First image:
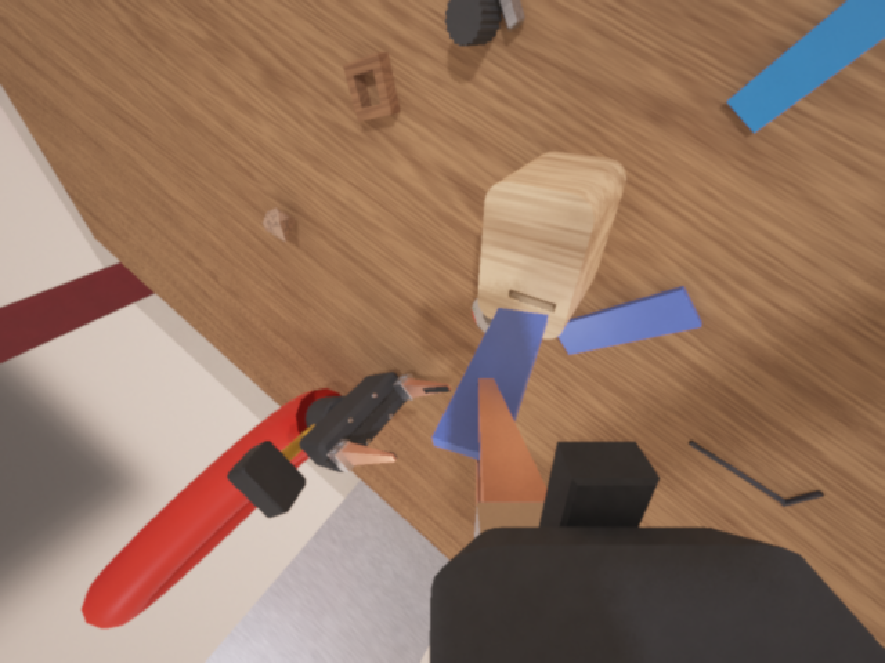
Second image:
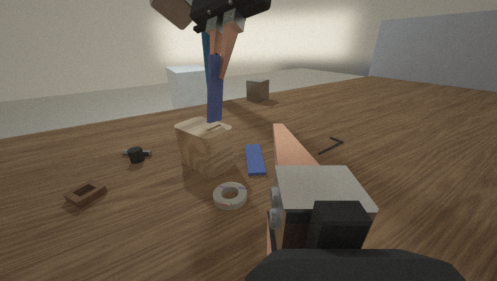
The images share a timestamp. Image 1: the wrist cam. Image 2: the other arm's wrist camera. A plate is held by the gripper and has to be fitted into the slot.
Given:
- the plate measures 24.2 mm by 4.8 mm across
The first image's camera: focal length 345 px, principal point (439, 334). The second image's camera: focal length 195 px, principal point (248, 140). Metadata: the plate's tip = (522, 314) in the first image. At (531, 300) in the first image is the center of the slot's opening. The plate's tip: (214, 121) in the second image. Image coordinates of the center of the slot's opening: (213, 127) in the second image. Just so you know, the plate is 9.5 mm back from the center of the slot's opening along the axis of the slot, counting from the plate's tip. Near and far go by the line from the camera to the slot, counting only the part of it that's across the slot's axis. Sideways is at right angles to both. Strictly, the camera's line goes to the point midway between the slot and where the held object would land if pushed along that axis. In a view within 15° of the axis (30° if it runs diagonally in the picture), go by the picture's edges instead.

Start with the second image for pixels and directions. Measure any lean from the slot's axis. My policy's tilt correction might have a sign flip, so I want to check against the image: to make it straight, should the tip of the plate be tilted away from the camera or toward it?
The tip should be tilted away from the camera.

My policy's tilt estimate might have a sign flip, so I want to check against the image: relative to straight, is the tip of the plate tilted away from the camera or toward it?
The tip is tilted toward the camera.

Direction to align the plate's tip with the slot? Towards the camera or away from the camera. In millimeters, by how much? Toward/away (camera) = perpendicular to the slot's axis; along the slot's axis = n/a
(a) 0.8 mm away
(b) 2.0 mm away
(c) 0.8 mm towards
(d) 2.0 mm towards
b

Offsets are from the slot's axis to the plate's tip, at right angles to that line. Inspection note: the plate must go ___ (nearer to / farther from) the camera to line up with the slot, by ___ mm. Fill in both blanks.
Farther from, 2.0 mm

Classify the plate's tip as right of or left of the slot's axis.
right

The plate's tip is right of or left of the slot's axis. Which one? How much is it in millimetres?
1.6 mm right

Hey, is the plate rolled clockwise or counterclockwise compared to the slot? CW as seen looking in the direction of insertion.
counterclockwise

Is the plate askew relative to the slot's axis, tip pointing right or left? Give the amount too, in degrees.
8° left

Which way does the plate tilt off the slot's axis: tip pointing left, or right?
left
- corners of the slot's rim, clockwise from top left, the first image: (509, 289), (556, 304), (553, 313), (508, 297)
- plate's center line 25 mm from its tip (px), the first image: (508, 347)
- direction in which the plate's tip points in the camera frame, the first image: [0.40, -0.62, 0.67]
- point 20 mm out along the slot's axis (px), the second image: (212, 113)
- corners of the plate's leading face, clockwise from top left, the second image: (206, 122), (218, 119), (221, 120), (209, 123)
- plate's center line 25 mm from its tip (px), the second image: (215, 102)
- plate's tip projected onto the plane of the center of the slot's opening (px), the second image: (215, 128)
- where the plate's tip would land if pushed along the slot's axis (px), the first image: (530, 305)
